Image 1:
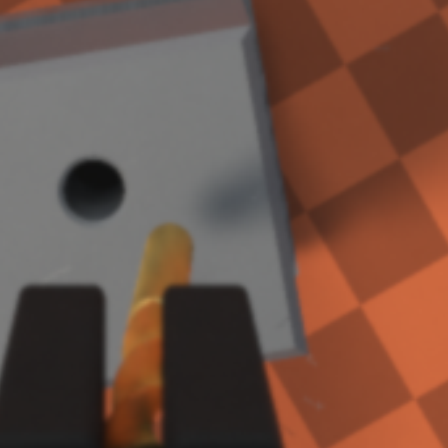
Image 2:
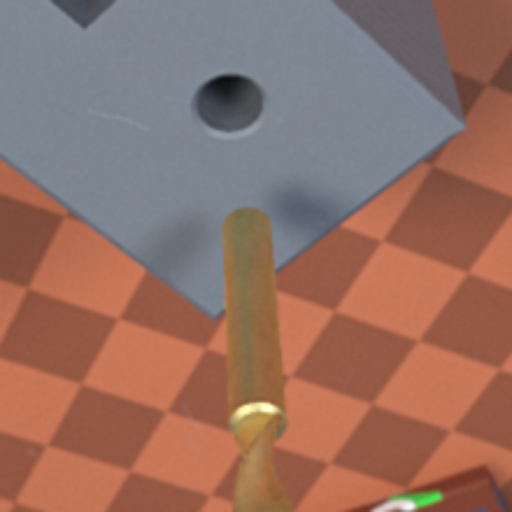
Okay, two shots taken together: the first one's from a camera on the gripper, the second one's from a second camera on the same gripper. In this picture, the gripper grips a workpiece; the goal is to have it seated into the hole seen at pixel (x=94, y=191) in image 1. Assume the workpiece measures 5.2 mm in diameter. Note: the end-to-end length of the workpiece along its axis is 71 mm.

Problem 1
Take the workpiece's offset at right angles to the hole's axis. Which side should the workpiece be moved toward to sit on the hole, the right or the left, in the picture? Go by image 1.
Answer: left
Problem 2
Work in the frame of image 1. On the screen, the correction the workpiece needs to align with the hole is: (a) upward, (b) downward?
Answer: (a) upward
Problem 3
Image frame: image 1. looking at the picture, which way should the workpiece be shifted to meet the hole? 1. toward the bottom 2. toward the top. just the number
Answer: 2
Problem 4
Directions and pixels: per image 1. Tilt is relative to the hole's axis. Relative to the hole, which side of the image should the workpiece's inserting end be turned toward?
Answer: Left
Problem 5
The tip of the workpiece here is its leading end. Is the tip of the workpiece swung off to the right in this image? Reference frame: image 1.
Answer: Yes.
